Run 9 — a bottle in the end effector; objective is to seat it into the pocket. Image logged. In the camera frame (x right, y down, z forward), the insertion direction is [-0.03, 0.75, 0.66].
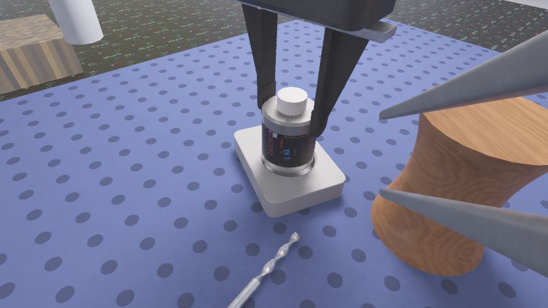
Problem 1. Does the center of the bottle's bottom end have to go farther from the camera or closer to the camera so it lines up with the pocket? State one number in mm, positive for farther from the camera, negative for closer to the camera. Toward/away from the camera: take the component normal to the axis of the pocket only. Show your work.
Bottom at (287, 155), pocket at (289, 156)
Gap along the axis ≈ 2.9 mm
Pushed straight in, it lands at (287, 158)
Its miss has a component of 1.6 px closer to the camera
Scale that way ≈ 0.71 px/mm
Offset = 1.6 / 0.71 = 2.3 mm
So: 2.3

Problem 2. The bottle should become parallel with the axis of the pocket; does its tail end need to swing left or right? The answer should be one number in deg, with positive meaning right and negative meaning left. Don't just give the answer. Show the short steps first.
Bottom at (287, 155)
50 mm back along its center line: (291, 111)
If it were straight, that would be at (291, 111)
The difference has a component of 0.0 px left
At about 1.21 px/mm, that's 0.0 / 1.21 = 0.0 mm
Its tail end leans asin(0.0 / 50) = 0° that way
So: 0

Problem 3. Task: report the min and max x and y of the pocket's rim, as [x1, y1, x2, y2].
[262, 140, 315, 175]

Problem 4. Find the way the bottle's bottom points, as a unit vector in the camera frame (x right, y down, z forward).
[-0.03, 0.75, 0.66]

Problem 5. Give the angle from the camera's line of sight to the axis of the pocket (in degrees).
48

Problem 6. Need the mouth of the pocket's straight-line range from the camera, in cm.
28.1 cm
